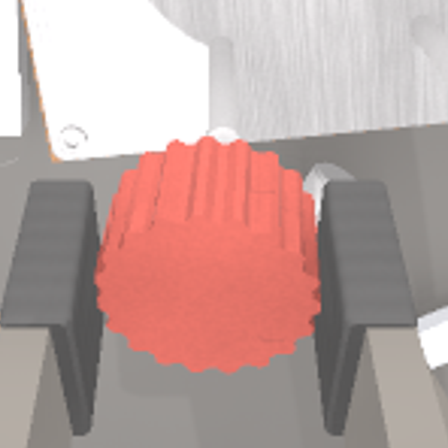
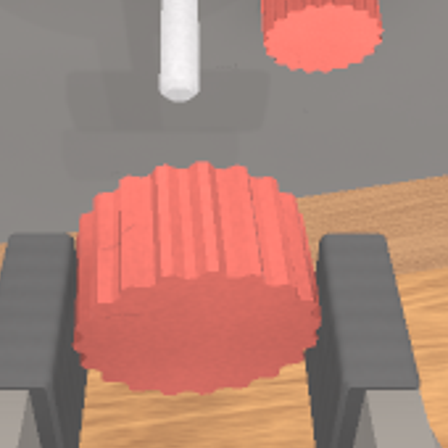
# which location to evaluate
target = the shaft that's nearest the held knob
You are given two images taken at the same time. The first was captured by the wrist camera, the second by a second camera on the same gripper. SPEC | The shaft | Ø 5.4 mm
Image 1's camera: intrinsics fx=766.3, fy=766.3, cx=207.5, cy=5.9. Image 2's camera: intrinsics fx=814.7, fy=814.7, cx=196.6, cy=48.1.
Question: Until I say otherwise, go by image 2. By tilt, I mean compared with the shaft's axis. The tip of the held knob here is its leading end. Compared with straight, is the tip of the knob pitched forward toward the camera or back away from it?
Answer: The tip is pitched back away from the camera.

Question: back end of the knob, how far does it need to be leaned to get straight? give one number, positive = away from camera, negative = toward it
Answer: +12°

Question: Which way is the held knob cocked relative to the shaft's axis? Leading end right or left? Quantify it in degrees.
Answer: Left, 4°

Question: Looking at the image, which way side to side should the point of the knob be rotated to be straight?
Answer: Right

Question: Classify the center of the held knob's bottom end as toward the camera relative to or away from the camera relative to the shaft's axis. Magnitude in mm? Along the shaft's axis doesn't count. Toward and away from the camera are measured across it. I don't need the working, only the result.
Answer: Toward, 0.3 mm
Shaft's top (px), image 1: (223, 144)
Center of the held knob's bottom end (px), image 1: (213, 216)
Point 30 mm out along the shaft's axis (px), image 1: (225, 258)
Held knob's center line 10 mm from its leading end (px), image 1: (208, 274)
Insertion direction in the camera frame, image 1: [0.01, -0.30, 0.95]
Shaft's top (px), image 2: (179, 94)
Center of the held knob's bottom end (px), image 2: (190, 233)
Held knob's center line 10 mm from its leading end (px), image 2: (196, 307)
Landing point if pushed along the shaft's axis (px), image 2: (190, 93)
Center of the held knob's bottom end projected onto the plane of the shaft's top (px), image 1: (214, 146)
